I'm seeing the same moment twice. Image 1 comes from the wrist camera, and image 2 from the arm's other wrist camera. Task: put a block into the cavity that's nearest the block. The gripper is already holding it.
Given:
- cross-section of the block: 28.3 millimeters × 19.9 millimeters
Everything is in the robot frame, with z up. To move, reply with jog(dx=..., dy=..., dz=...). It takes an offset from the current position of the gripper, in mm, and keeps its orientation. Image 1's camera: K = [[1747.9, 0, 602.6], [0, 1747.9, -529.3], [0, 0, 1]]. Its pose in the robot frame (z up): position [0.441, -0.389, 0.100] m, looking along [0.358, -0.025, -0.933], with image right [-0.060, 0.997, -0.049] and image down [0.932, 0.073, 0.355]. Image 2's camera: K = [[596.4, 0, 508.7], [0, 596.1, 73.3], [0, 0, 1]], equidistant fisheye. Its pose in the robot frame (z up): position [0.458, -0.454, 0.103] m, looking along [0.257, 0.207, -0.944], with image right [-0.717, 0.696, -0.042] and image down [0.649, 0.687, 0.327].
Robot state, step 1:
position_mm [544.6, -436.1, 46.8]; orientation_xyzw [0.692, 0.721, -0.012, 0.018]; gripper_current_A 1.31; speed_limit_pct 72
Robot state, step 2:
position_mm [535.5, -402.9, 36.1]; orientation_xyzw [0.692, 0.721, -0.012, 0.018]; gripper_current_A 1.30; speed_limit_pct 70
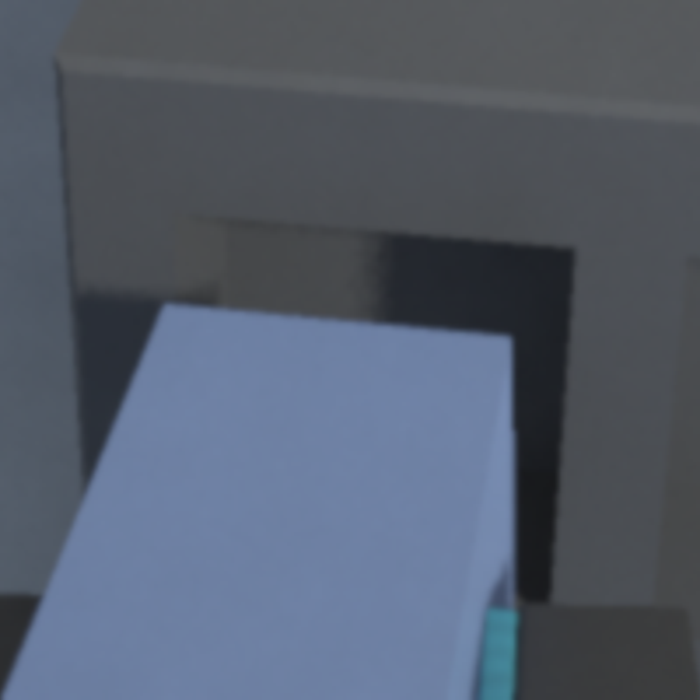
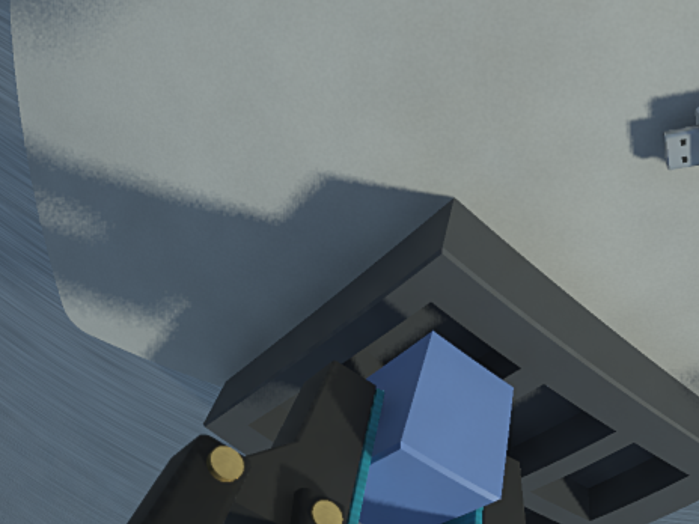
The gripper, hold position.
jog(dx=0.0, dy=0.0, dz=0.0)

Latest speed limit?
70%
